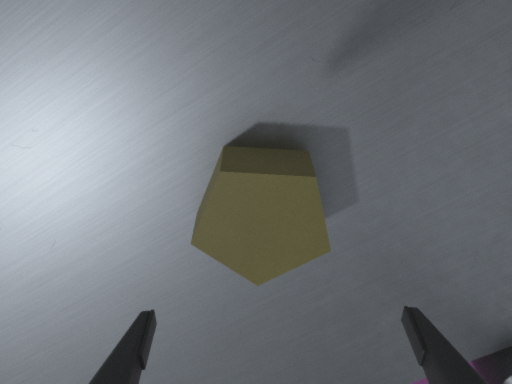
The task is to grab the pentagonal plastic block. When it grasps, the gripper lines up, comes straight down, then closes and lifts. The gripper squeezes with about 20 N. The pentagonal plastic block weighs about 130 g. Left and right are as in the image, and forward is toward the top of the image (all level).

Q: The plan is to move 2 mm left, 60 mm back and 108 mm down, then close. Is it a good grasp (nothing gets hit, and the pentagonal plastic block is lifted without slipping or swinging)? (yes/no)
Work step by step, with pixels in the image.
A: Open fingertips: [196, 256] and [330, 254]
Their height above the table: 11 mm
Way in: clear.
The fingers overlap it by 21 mm from their tips.
They only catch its edge, so the first finger pushes it aside.
Answer: no

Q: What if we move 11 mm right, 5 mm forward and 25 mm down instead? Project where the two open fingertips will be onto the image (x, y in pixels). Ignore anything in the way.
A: [194, 258] and [412, 255]

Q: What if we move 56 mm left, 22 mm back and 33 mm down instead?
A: [50, 297] and [245, 294]
